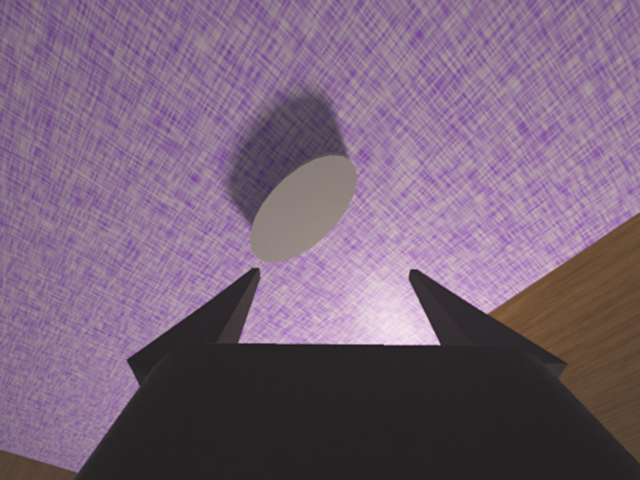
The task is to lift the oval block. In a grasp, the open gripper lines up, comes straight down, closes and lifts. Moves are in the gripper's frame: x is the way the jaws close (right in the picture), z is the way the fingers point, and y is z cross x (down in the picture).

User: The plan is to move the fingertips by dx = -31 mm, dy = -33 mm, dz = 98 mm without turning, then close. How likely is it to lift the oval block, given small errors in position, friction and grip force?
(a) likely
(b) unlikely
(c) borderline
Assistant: b

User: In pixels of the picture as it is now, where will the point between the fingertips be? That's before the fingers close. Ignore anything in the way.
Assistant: (299, 190)

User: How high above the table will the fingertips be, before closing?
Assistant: 33 mm
